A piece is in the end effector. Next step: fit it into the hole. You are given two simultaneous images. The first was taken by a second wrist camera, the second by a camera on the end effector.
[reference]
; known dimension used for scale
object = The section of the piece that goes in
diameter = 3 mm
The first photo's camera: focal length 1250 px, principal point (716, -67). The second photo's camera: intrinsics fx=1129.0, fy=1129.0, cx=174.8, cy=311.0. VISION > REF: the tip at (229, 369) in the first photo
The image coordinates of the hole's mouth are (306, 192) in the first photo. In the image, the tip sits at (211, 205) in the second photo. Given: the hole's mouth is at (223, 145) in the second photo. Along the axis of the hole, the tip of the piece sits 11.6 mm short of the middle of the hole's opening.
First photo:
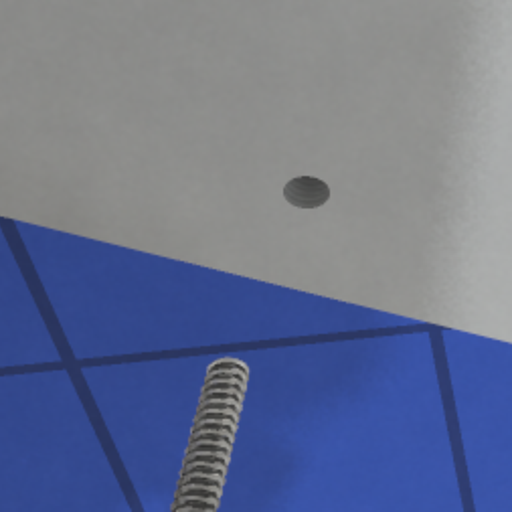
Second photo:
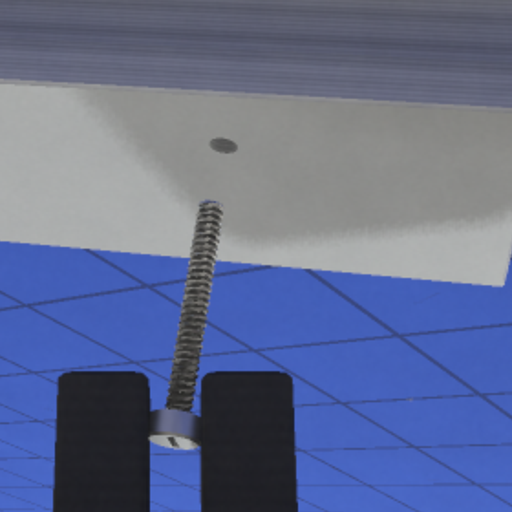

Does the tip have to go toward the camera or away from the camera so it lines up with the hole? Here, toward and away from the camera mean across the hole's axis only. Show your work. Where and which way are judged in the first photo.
The first photo: tip at (229, 369), hole at (306, 192)
The second photo: tip at (211, 205), hole at (223, 145)
Let g be the gap along the axis, d the offset away from the first photo's camera, and s the offset to the right in the first photo
s ≈ -2.9 mm
In the first photo it looks 12.9 mm out along the axis: 0.72 g + 0.69 d + 0.01 s = 12.9
In the second photo it looks 6.6 mm out along the axis: 0.87 g - 0.44 d + 0.2 s = 6.6
Solving: g = 11.6 mm, d = 6.6 mm
Answer: toward
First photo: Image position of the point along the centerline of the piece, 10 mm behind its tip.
(197, 497)
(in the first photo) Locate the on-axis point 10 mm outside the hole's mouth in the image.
(287, 295)
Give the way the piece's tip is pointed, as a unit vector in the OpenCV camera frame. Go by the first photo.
[-0.12, -0.55, 0.83]
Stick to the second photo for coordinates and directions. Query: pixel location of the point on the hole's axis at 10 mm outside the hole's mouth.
(209, 220)
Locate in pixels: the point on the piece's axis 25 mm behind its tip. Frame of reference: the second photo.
(176, 423)
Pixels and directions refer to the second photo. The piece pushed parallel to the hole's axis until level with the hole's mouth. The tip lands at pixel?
(228, 114)
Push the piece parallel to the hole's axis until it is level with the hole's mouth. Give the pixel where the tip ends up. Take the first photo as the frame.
(256, 245)
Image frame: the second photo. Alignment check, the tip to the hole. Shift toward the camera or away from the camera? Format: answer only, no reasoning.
away
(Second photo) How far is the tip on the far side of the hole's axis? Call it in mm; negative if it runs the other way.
-7.2
